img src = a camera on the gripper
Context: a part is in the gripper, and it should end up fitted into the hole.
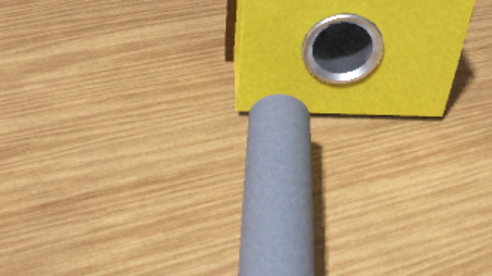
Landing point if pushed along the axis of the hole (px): (274, 72)
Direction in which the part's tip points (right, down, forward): [0.01, -0.67, 0.74]
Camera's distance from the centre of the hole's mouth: 18.4 cm
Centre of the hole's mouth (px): (343, 51)
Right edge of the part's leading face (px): (309, 114)
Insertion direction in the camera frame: [-0.08, -0.65, 0.76]
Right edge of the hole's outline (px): (373, 46)

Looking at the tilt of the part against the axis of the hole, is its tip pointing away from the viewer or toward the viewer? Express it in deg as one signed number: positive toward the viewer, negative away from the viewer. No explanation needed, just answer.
1

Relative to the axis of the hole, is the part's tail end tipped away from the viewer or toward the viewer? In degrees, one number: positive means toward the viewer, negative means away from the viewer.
-1
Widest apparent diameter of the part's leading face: 61 px
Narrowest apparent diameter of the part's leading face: 46 px
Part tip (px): (279, 118)

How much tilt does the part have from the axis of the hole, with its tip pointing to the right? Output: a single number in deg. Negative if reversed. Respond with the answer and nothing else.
5

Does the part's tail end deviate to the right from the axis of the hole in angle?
No

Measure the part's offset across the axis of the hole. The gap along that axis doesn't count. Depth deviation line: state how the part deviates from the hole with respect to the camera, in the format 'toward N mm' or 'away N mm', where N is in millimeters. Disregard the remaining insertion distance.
away 2.8 mm

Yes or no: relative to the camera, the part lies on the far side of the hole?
Yes
